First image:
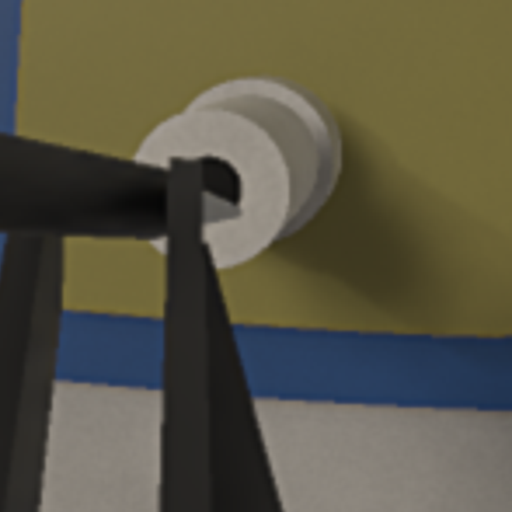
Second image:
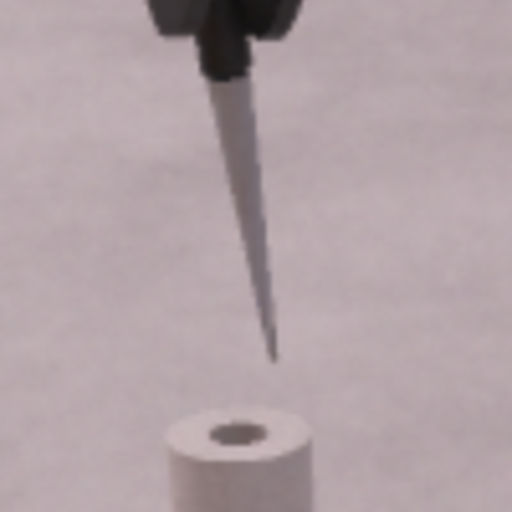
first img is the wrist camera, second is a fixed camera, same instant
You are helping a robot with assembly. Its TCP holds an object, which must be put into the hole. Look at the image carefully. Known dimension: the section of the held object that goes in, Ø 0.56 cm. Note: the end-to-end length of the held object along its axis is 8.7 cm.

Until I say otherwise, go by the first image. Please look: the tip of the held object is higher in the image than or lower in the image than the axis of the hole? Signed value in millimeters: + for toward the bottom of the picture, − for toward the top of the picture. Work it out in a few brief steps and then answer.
Leading end at (237, 212), hole at (208, 189)
Gap along the axis ≈ 9.3 mm
Pushed straight in, it lands at (249, 203)
Its miss has a component of 13.3 px toward the bottom of the picture
Scale that way ≈ 8.81 px/mm
Offset = 13.3 / 8.81 = 1.5 mm
Answer: 1.5

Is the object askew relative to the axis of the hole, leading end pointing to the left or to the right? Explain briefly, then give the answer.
Leading end at (237, 212)
50 mm back along its center line: (108, 197)
If it were straight, that would be at (150, 285)
The difference has a component of 43.4 px to the left
At about 12.69 px/mm, that's 43.4 / 12.69 = 3.4 mm
Its tail end leans asin(3.4 / 50) = 4° that way, so its leading end points to the right
Answer: right

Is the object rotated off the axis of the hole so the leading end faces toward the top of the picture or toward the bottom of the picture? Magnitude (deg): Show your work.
Leading end at (237, 212)
50 mm back along its center line: (108, 197)
If it were straight, that would be at (150, 285)
The difference has a component of 85.6 px toward the top of the picture
At about 12.62 px/mm, that's 85.6 / 12.62 = 6.8 mm
Its tail end leans asin(6.8 / 50) = 8° that way, so its leading end points toward the bottom of the picture
Answer: down, 8°
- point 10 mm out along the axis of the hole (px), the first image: (194, 198)
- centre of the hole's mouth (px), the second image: (238, 434)
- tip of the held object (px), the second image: (273, 360)
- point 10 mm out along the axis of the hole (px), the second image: (234, 358)
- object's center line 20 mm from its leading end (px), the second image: (248, 202)
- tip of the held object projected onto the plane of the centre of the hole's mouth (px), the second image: (277, 431)
